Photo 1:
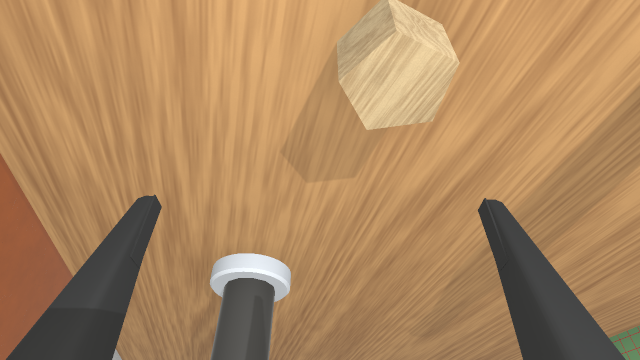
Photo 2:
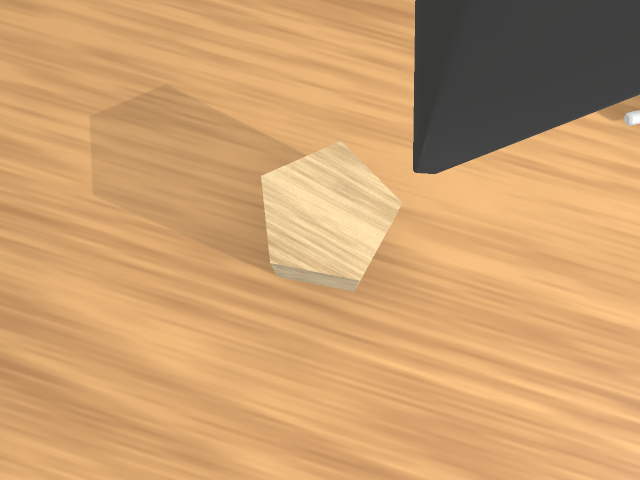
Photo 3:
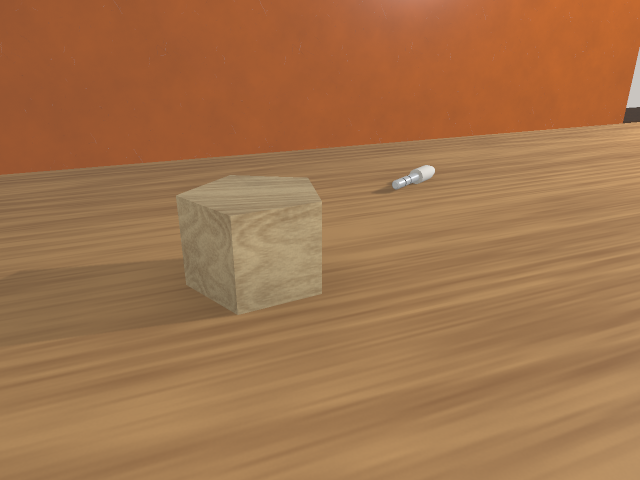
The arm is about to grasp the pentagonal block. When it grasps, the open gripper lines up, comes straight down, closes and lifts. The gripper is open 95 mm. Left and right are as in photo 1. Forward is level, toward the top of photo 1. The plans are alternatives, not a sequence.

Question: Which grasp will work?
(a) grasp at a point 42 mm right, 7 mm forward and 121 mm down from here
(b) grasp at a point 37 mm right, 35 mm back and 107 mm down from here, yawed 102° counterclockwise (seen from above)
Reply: (b)

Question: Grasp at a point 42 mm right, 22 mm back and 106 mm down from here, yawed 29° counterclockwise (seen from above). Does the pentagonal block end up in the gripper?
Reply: Yes.

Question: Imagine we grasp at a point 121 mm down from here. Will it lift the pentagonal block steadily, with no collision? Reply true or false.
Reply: false

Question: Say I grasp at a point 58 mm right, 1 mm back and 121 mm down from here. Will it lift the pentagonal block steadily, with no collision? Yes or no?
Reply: No

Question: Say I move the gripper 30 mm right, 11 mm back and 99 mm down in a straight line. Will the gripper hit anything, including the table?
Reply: No.

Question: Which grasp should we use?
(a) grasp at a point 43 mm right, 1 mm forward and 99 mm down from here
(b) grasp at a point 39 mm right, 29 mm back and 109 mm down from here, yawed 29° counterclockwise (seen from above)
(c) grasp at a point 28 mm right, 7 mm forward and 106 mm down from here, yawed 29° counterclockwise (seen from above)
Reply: (b)
